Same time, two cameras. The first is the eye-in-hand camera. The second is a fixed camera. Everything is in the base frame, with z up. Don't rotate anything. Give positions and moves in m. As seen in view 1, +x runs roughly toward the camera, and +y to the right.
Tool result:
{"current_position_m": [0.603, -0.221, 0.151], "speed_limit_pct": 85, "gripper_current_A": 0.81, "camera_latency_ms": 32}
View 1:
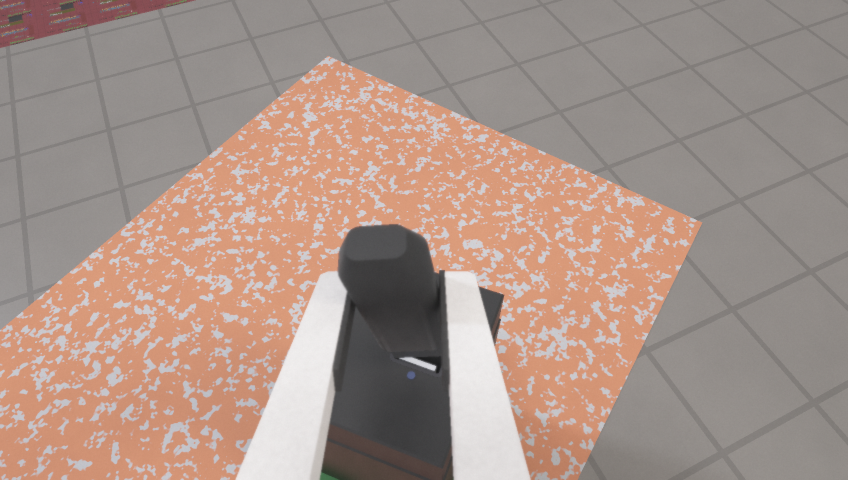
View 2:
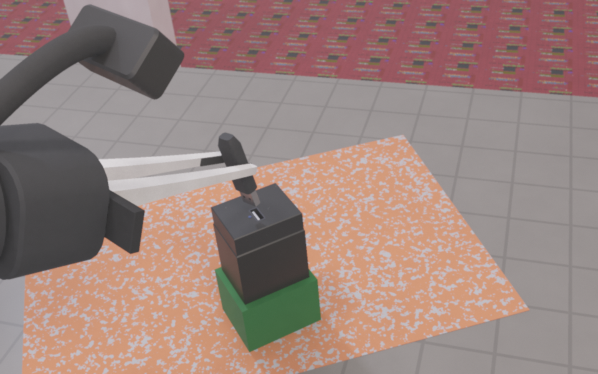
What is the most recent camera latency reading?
32 ms

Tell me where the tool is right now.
[0.603, -0.221, 0.151]
